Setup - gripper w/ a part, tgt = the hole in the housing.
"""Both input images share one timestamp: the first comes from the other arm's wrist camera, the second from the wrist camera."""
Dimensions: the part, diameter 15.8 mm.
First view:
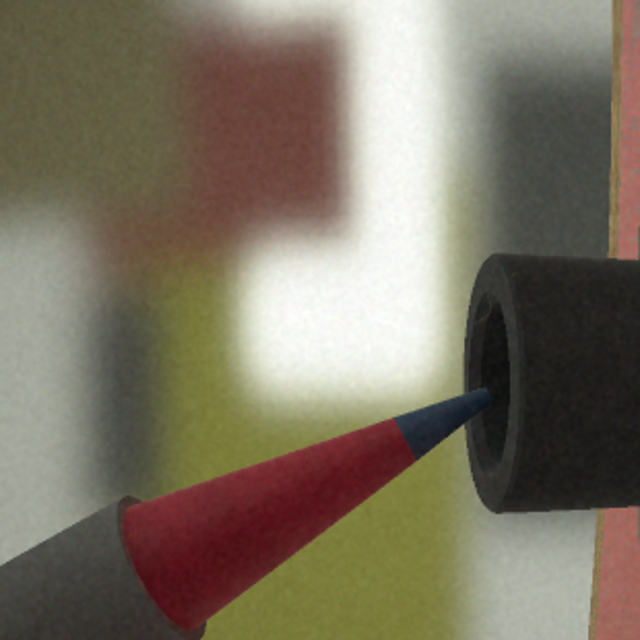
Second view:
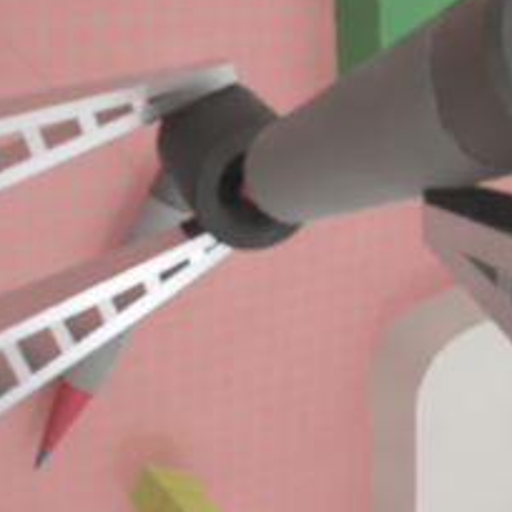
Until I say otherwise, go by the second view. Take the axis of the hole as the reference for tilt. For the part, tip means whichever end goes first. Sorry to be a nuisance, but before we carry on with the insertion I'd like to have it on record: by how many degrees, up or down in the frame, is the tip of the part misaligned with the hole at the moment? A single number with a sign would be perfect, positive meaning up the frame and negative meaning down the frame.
-28°
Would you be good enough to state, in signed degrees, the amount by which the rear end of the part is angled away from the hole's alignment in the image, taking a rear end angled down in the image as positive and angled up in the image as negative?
-28°
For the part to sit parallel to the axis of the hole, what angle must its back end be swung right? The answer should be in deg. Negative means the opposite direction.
4
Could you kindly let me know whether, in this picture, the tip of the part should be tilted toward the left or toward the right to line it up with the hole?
The tip should be tilted toward the left.
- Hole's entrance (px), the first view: (486, 383)
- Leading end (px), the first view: (488, 394)
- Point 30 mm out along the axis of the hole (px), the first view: (182, 382)
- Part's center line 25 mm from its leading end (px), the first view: (259, 516)
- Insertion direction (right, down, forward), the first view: [0.97, 0.01, 0.23]
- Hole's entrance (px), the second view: (259, 189)
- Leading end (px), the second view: (244, 192)
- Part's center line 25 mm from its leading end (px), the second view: (277, 178)
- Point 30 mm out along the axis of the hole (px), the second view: (321, 259)
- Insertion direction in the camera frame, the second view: [-0.30, -0.25, 0.92]
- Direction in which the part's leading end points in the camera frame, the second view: [-0.20, 0.22, 0.95]
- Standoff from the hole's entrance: 0.5 mm
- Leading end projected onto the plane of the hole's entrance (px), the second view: (243, 191)
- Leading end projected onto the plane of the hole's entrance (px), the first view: (493, 394)
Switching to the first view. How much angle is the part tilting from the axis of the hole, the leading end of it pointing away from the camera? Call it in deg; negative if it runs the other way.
-5
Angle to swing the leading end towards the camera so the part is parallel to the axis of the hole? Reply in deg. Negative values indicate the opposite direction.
-5
